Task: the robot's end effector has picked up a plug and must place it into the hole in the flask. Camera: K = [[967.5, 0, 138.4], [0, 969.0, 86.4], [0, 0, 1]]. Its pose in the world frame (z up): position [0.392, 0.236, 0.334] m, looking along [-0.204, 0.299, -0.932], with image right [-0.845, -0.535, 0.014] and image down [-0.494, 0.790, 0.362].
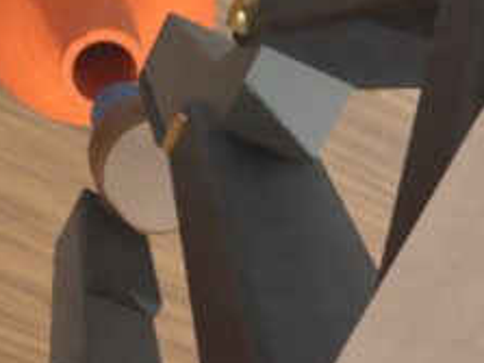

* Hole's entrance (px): (104, 72)
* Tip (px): (124, 116)
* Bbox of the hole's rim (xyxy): [71, 40, 137, 104]
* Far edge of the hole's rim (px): (109, 103)
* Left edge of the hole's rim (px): (71, 78)
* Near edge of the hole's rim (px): (98, 40)
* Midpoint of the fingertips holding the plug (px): (139, 146)
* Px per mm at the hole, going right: 4.7
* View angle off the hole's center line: 15.2°
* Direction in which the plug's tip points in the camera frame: [-0.15, -0.19, 0.97]
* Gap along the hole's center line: 25 mm
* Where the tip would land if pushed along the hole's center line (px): (117, 80)
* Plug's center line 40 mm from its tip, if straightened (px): (140, 196)
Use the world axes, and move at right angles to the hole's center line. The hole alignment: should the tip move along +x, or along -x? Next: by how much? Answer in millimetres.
+x, 3 mm
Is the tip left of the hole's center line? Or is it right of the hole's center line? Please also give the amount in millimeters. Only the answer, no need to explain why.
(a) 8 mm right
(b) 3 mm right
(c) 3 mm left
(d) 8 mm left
b
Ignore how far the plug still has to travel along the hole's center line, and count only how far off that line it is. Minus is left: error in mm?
3 mm
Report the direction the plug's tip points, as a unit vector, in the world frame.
[0.02, 0.22, -0.98]
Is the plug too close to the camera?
No.
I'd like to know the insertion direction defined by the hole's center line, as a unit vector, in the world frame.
[0.00, 0.11, -0.99]
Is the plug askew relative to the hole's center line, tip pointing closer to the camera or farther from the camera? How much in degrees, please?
Farther, 3.9°
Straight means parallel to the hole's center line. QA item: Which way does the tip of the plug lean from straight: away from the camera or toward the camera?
The tip leans 3.9° away from the camera.
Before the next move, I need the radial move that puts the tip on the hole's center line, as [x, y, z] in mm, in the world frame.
[3.4, -0.1, 0.0]
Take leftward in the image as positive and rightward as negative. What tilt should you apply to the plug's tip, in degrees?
-5.1°
